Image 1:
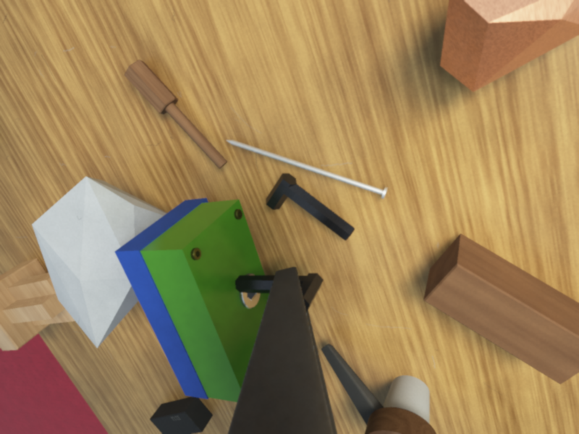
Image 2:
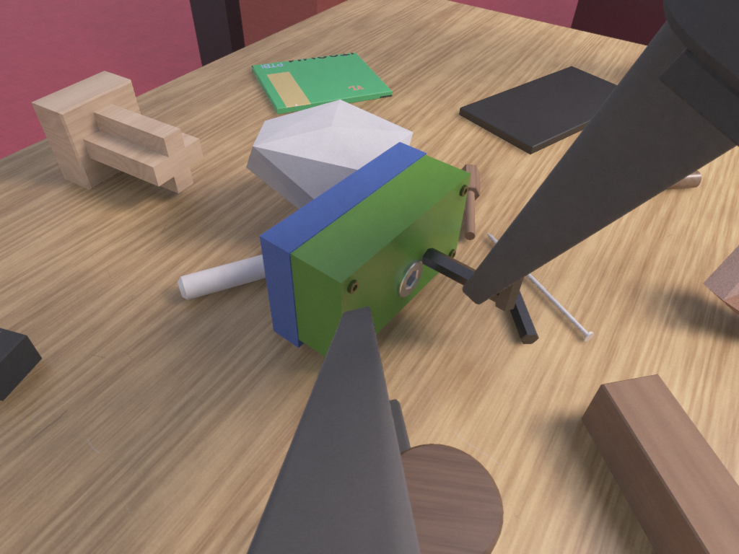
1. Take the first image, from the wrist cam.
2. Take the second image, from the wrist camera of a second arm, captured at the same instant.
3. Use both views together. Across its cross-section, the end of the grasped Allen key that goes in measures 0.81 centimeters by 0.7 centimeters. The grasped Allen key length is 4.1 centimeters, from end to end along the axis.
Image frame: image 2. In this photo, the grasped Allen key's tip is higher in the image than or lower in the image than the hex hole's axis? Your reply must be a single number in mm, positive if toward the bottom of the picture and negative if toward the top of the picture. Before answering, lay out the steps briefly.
Tip at (426, 255), hex hole at (412, 279)
Gap along the axis ≈ 0.2 mm
Pushed straight in, it lands at (426, 255)
Its miss has a component of 28.5 px toward the top of the picture
Scale that way ≈ 2.4 px/mm
Offset = 28.5 / 2.4 = 11.9 mm
Final answer: -11.9

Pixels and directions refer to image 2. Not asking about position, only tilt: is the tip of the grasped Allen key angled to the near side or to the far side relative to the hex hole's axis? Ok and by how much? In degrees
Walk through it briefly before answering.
If it were straight, the grasped Allen key would be seen about 69° from end-on
It's seen about 69° from end-on
Its tail end leans 69 - 69 = 0°
Final answer: 0°

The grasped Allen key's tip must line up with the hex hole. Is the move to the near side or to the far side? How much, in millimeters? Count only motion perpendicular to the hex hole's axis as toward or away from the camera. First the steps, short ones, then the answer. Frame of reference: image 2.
Image 2: tip at (426, 255), hex hole at (412, 279)
Image 1: tip at (239, 283), hex hole at (251, 290)
Let g be the gap along the axis, d the offset away from image 2's camera, and s the offset downward in image 2
s ≈ -11.9 mm
In image 2 it looks 0.4 mm out along the axis: 0.93 g + 0.36 d + 0.01 s = 0.4
In image 1 it looks -3.1 mm across the axis (down is positive): -0.99 d + 0.17 s = -3.1
Solving: g = 0.1 mm, d = 1.1 mm
Final answer: near side, 1.1 mm
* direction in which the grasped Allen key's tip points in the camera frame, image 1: [-0.89, 0.06, 0.46]
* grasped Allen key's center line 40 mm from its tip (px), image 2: (512, 300)
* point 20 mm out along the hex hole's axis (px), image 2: (453, 302)
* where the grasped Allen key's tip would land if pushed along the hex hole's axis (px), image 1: (238, 283)
